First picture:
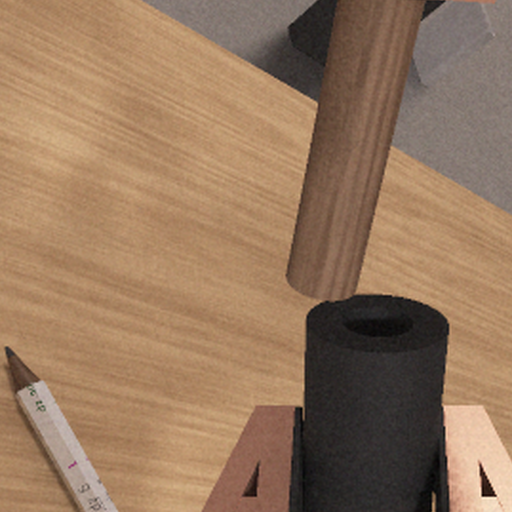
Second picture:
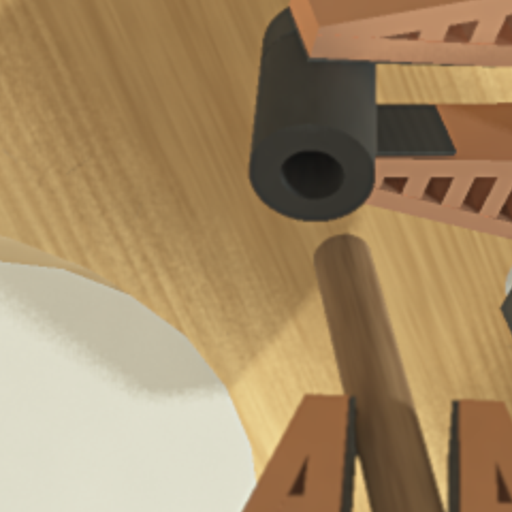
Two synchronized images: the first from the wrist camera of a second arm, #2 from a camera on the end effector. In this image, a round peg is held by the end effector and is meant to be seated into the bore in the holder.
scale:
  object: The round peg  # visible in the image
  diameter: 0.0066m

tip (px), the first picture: x=321, y=281
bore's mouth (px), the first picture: x=377, y=321
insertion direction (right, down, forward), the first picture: [-0.05, 0.87, 0.50]
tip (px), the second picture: x=342, y=257
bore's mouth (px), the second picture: x=312, y=175
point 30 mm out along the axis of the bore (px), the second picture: x=299, y=383
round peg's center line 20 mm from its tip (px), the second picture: x=373, y=379
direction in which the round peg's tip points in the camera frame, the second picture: [-0.19, -0.70, 0.69]
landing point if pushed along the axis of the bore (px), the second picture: x=343, y=220
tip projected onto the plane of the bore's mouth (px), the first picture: x=319, y=341

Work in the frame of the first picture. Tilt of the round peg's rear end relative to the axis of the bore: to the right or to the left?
right

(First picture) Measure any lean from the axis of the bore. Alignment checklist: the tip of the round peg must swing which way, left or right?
right

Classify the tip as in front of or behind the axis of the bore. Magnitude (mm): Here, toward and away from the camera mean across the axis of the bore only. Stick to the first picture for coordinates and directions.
5.2 mm in front

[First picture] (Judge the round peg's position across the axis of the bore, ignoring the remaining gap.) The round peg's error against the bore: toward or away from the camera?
Toward

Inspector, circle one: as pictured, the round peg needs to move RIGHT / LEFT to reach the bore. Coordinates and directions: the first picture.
Right

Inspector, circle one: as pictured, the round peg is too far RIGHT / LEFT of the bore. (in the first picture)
Left

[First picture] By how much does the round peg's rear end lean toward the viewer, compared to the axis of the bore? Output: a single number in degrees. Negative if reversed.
8

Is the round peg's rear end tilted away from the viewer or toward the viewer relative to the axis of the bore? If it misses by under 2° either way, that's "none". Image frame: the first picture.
toward

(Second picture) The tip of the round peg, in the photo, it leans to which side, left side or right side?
left

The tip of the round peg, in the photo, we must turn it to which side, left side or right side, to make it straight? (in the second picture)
right
